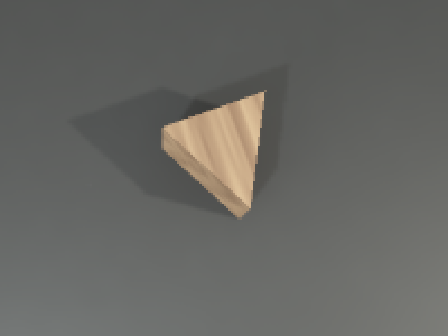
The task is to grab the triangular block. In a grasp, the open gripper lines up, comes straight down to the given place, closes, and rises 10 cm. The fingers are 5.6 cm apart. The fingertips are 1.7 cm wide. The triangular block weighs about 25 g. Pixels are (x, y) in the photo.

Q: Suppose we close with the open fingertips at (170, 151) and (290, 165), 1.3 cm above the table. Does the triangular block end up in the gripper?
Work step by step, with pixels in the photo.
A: Way in: a finger hits the triangular block at (171, 136).
Answer: No
